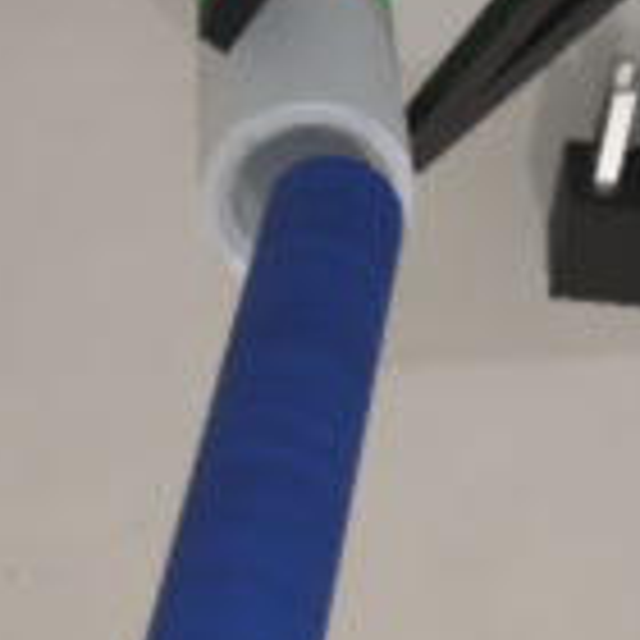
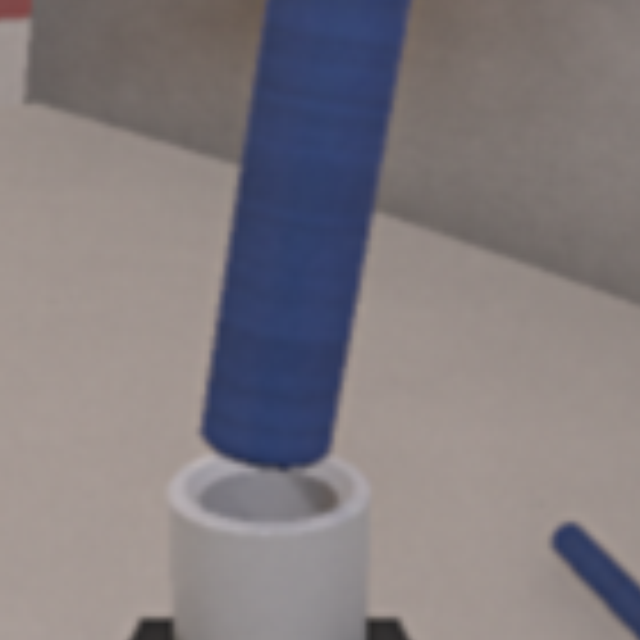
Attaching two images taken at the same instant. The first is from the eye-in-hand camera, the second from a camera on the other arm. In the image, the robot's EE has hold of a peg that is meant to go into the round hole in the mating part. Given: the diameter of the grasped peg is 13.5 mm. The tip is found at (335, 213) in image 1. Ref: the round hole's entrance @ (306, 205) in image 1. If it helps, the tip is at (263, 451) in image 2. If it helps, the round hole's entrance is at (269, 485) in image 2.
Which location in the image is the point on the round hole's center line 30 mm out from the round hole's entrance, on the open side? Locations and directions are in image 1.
(319, 399)
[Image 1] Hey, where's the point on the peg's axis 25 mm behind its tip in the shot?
(298, 372)
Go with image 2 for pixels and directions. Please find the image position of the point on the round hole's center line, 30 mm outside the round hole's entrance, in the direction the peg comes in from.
(268, 209)
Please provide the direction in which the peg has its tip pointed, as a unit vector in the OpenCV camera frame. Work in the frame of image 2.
[-0.15, 0.89, 0.42]
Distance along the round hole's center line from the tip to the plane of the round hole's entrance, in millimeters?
6 mm
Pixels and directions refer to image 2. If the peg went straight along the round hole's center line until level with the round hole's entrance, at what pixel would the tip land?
(263, 500)
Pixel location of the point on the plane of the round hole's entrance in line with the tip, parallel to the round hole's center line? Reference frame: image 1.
(332, 180)
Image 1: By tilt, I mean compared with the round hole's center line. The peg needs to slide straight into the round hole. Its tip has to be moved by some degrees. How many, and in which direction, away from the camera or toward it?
2 degrees, toward the camera.
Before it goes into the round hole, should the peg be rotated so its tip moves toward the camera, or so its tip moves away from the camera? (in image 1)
It should be rotated so its tip moves toward the camera.
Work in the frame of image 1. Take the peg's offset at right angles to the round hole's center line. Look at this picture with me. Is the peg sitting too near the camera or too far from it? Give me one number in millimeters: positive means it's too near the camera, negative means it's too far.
+2 mm
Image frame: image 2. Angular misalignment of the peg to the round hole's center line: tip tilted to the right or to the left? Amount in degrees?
9° left
